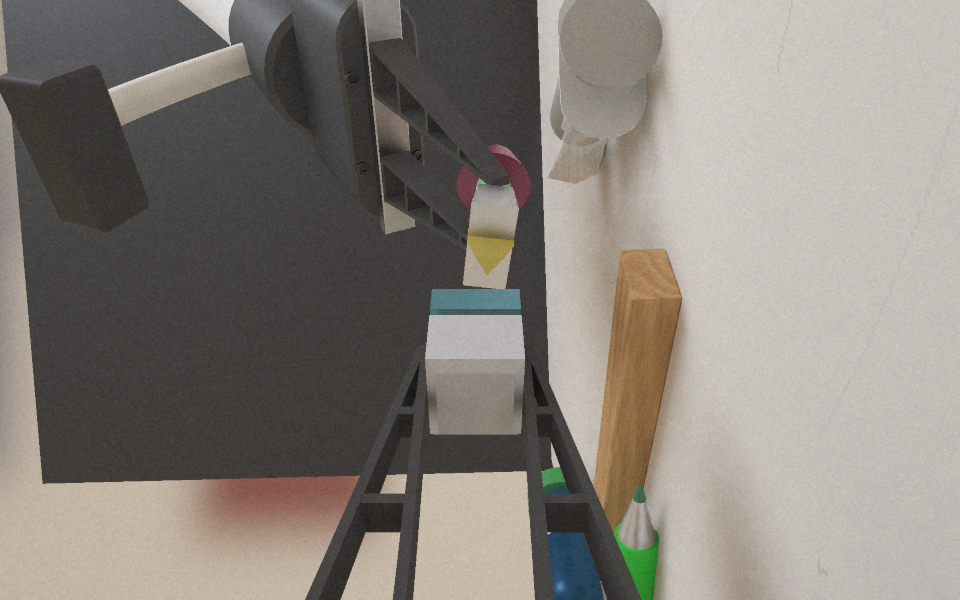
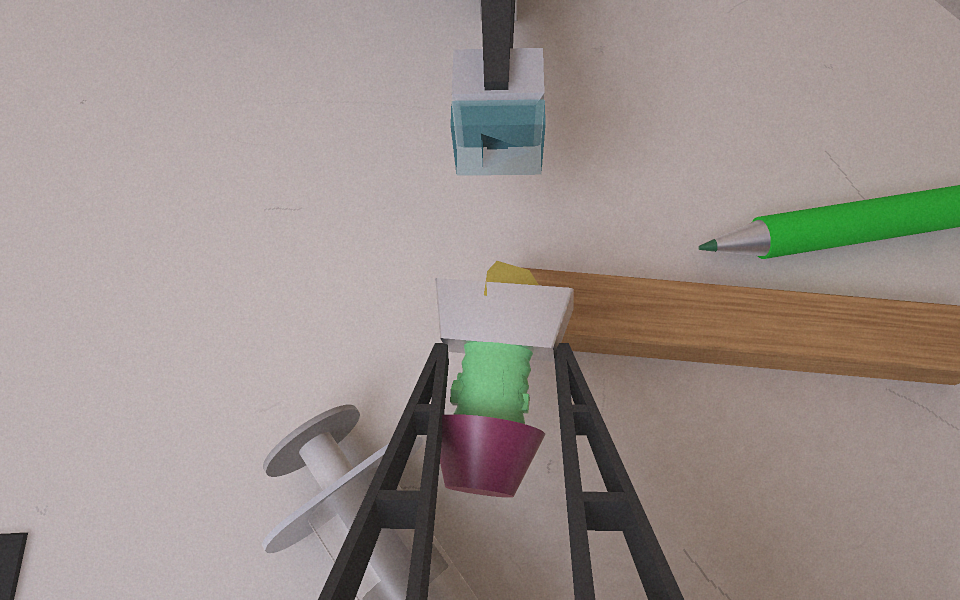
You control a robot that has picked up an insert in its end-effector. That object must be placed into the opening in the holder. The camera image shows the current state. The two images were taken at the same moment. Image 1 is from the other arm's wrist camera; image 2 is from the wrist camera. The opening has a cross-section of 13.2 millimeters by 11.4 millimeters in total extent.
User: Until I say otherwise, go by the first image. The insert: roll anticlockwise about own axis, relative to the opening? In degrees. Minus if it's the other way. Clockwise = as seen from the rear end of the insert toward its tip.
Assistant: 6

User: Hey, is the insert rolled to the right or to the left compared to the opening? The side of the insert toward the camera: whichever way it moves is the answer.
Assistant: Right

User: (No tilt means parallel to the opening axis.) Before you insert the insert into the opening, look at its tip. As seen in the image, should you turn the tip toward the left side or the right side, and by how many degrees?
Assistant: The right side, 3 degrees

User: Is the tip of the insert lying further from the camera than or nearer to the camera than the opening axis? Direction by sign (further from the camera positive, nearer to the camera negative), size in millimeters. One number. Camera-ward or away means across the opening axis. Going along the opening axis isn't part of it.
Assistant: 2.3

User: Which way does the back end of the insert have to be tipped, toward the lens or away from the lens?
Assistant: Away from the lens

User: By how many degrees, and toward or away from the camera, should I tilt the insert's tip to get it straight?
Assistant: 7 degrees, toward the camera.
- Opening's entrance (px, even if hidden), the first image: (475, 326)
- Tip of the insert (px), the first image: (488, 263)
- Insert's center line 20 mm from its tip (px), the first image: (491, 216)
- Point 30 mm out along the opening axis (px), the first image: (476, 253)
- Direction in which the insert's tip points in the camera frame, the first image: [-0.05, 0.70, -0.71]
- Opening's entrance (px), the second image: (498, 151)
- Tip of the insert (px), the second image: (508, 268)
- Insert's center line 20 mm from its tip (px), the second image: (497, 356)
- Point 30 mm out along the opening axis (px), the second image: (498, 267)
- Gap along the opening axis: 28.8 mm
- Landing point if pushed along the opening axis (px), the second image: (508, 159)
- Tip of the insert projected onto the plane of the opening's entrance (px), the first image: (489, 334)
